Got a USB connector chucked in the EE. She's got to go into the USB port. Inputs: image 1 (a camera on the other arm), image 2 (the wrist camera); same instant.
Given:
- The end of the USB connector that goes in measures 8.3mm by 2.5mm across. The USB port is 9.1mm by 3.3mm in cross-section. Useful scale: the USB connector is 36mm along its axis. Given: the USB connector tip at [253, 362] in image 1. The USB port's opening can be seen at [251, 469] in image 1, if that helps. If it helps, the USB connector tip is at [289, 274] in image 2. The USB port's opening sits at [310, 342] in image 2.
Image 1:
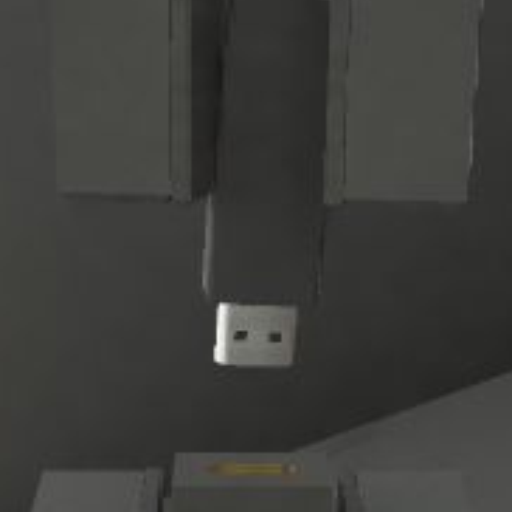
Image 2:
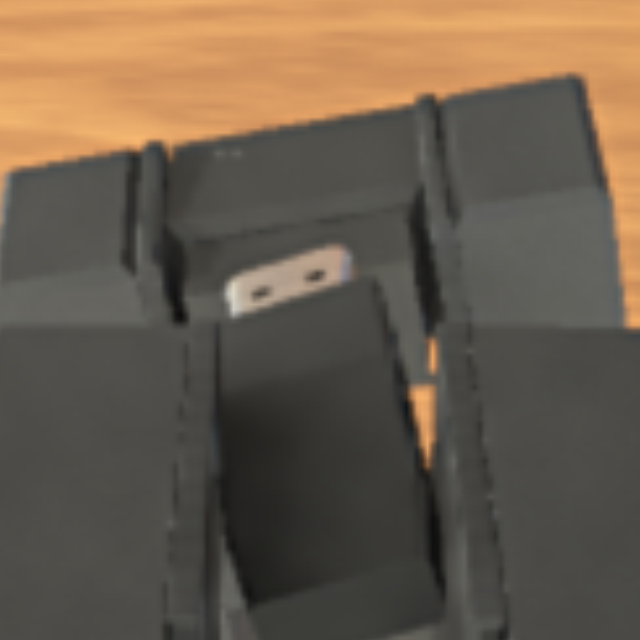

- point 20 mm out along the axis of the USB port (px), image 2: [312, 495]
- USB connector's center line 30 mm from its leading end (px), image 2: [337, 549]
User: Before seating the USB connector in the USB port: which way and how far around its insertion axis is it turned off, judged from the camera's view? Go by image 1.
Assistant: counterclockwise 7°
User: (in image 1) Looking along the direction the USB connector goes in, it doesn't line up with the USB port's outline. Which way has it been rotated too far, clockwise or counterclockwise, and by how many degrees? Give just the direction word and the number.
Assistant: counterclockwise 7
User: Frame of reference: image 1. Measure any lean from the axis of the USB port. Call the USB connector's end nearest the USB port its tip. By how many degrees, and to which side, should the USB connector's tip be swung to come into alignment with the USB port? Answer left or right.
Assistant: 4 degrees, right
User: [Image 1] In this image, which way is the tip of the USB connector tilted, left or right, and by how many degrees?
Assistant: Left, 4 degrees
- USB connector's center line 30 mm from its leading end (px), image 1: [279, 60]
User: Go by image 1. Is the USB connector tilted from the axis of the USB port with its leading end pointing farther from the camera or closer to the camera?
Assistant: farther
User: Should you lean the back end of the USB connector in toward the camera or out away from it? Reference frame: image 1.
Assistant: away
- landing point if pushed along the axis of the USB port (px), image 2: [289, 218]
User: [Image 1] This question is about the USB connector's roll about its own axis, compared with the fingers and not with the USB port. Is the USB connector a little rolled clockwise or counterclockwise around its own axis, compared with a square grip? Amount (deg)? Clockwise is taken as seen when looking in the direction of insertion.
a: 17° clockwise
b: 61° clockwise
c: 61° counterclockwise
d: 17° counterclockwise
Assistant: d
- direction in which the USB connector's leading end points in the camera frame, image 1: [-0.07, 0.87, 0.49]
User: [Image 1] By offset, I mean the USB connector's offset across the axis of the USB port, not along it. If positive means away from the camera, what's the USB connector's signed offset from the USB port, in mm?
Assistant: +10 mm
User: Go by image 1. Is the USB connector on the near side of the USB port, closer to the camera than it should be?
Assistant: No
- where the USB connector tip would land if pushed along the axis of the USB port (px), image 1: [252, 437]
